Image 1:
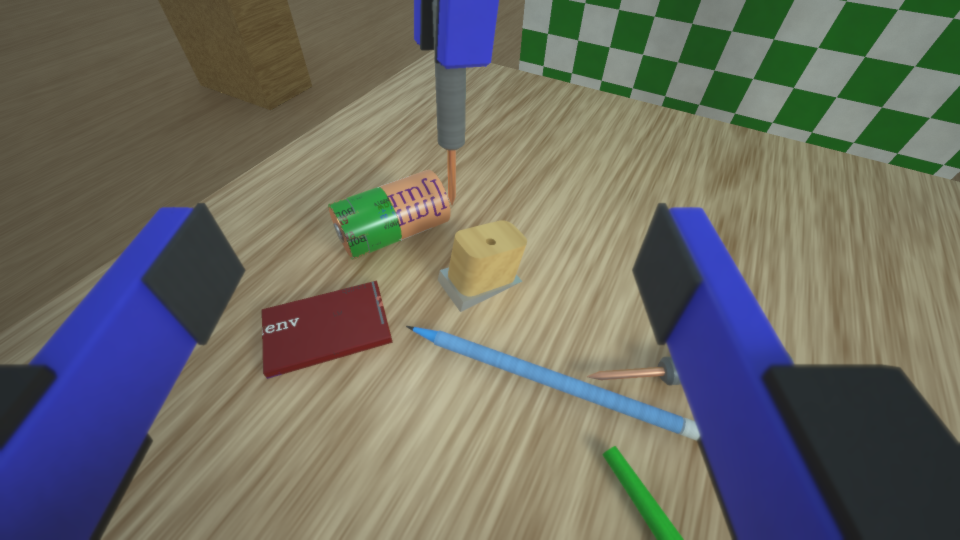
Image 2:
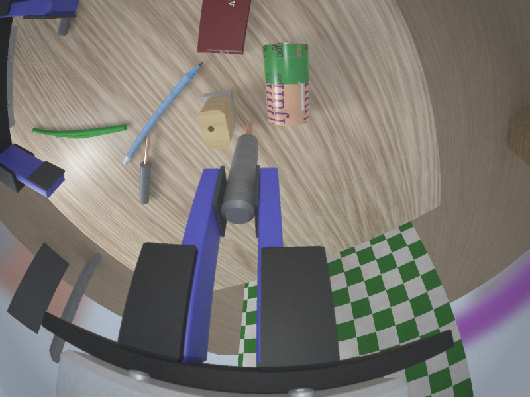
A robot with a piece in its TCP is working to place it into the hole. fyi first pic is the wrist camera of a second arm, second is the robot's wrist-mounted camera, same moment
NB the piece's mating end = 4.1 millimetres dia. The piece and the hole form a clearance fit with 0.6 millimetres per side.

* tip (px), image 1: (452, 205)
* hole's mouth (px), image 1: (490, 241)
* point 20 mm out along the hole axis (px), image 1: (499, 209)
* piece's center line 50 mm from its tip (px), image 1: (451, 115)
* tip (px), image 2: (250, 121)
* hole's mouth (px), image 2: (211, 129)
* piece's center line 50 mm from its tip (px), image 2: (245, 154)
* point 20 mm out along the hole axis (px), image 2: (205, 144)
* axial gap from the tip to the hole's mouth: 1.3 mm
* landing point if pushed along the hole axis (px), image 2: (251, 120)
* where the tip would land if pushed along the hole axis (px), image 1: (451, 207)

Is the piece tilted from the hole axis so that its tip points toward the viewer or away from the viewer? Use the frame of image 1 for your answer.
away

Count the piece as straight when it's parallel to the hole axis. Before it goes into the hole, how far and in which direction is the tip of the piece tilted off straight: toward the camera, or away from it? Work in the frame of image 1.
4° away from the camera

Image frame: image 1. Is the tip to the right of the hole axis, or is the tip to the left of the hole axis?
left

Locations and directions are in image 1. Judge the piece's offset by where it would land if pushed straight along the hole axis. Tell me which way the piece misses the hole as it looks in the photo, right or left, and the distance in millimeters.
Left, 23.5 millimeters

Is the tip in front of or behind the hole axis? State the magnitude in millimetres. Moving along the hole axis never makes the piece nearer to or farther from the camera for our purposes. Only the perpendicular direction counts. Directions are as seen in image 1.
behind, 21.9 mm

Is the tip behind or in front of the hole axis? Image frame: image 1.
behind

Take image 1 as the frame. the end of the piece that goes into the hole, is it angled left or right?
right

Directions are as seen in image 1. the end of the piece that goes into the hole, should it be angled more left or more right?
left
